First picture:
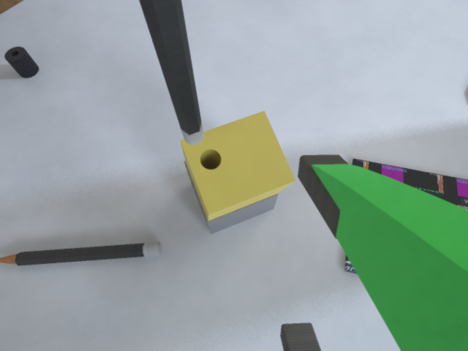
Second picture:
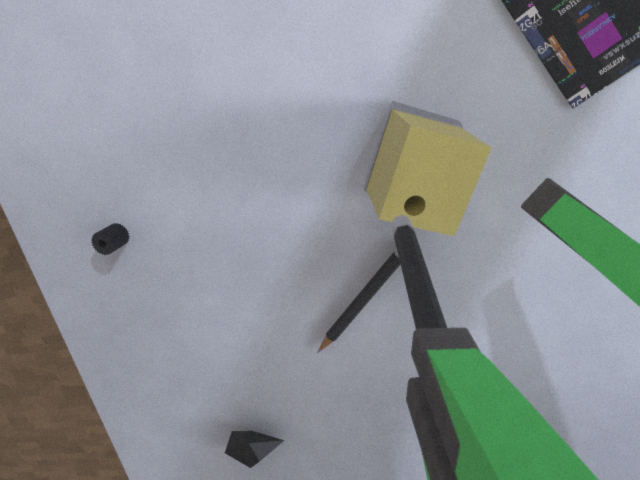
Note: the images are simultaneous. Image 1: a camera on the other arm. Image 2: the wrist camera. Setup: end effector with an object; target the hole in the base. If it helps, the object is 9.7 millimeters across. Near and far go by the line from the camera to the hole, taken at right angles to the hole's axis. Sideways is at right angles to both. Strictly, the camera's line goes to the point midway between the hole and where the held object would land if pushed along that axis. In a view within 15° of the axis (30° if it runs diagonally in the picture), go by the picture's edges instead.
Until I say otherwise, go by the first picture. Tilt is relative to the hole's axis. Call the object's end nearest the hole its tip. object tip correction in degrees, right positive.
-3.2

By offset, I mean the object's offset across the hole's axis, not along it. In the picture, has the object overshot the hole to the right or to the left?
It has overshot to the left.

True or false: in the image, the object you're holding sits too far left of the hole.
True

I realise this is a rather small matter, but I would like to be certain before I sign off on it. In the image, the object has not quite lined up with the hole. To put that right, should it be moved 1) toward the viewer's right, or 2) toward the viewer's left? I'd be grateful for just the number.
1

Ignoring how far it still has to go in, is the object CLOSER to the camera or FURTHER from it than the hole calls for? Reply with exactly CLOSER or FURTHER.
FURTHER

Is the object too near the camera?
No

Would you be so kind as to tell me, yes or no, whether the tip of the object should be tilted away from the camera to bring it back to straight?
Yes
